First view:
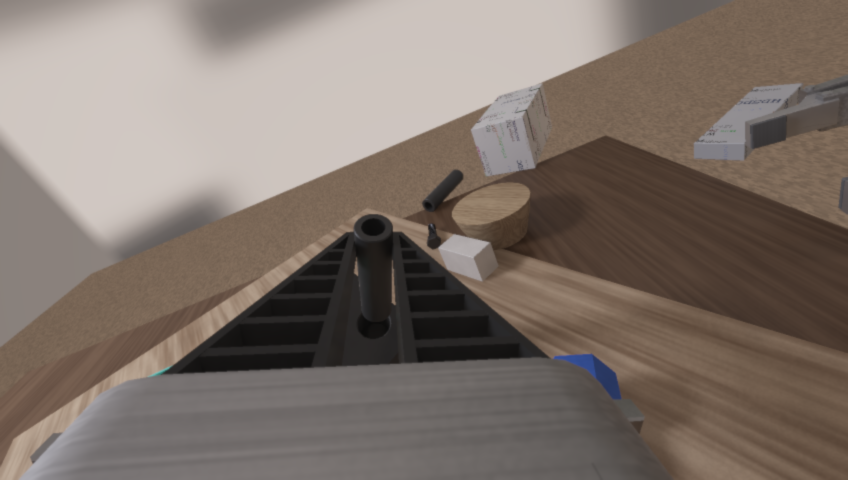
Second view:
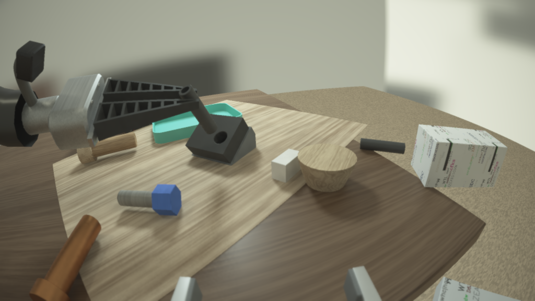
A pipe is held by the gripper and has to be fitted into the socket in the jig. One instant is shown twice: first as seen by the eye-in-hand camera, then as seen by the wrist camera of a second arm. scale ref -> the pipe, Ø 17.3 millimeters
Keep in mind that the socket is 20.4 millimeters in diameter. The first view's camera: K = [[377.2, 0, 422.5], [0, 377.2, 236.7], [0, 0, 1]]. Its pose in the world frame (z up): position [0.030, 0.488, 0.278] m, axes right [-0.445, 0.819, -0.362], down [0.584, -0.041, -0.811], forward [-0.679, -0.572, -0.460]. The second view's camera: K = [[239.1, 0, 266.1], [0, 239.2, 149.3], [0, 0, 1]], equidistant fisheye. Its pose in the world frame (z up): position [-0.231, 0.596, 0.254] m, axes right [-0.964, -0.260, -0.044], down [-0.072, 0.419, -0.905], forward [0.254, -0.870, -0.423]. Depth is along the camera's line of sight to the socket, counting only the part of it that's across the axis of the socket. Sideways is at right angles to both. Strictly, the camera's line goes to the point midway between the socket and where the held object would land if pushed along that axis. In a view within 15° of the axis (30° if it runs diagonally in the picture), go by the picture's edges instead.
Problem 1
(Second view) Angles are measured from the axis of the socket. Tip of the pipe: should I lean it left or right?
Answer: Right.

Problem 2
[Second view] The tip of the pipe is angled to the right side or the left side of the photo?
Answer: It is angled to the left side.

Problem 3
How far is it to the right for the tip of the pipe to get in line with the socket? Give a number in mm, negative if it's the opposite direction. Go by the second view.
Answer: 3

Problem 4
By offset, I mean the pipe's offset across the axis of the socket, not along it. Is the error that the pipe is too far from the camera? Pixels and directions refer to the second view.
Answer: No

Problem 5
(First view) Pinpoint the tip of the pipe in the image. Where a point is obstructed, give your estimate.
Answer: (376, 308)

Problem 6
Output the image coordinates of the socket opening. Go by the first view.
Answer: (373, 323)

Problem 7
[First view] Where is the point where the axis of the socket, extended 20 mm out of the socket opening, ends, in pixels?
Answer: (373, 308)

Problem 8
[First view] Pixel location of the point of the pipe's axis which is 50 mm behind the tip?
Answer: (374, 255)

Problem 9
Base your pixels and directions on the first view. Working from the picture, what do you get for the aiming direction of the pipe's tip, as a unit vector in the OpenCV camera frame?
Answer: [-0.07, 0.65, 0.75]

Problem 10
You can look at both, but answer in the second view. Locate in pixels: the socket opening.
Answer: (220, 137)

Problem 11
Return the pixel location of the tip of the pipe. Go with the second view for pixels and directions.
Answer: (211, 129)

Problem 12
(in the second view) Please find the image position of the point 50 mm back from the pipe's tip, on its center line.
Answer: (193, 102)

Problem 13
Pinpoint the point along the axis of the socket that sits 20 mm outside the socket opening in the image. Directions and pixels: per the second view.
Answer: (213, 128)

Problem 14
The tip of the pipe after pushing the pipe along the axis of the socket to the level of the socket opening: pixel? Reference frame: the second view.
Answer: (219, 139)

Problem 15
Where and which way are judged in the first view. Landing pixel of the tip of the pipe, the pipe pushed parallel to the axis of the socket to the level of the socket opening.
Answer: (377, 326)

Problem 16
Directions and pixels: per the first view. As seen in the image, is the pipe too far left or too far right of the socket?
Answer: Too far right

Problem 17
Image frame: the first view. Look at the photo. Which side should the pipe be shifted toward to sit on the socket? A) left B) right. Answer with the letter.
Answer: A

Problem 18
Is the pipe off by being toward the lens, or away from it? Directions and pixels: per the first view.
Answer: Toward the lens, 2 mm.

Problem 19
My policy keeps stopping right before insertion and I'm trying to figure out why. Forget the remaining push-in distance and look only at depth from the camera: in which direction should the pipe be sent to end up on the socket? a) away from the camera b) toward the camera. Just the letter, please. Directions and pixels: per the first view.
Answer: a
